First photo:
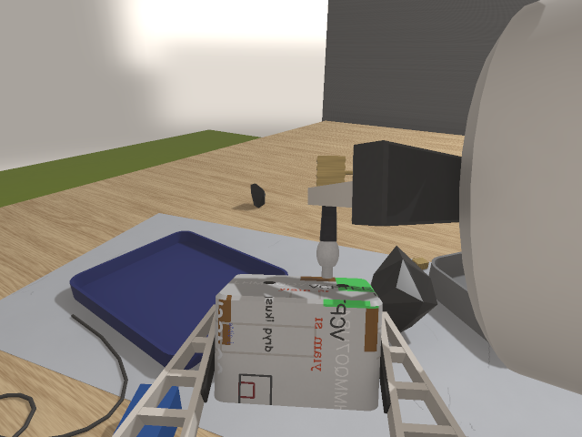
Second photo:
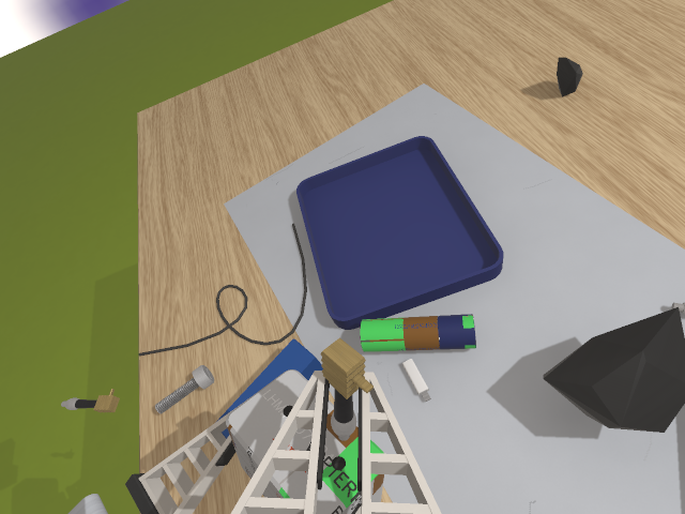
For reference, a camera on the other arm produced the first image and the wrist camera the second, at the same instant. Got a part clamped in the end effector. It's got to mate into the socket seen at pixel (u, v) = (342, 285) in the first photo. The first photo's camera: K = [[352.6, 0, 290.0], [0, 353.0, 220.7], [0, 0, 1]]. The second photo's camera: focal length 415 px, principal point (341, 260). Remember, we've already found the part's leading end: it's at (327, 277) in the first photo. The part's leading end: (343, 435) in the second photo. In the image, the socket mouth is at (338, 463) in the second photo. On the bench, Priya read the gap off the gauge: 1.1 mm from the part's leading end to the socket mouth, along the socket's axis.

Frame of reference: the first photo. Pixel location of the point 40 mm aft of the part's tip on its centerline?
(330, 172)
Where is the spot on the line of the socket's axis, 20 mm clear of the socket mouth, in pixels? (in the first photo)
(344, 230)
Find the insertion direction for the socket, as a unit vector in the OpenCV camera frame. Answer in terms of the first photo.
[-0.03, 1.00, 0.06]
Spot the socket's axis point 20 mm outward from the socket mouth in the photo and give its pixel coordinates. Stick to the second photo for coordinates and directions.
(337, 433)
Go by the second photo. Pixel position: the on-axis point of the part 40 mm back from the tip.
(343, 366)
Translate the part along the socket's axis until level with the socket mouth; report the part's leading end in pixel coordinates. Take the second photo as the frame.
(343, 436)
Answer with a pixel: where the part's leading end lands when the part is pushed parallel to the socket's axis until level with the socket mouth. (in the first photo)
(326, 280)
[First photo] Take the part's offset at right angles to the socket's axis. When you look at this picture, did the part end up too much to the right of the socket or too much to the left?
left
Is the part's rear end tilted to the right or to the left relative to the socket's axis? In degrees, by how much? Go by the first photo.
0°
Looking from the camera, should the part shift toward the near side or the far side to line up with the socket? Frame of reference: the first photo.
Near side
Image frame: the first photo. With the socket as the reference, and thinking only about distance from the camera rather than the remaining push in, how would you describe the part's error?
Further from the camera than the target
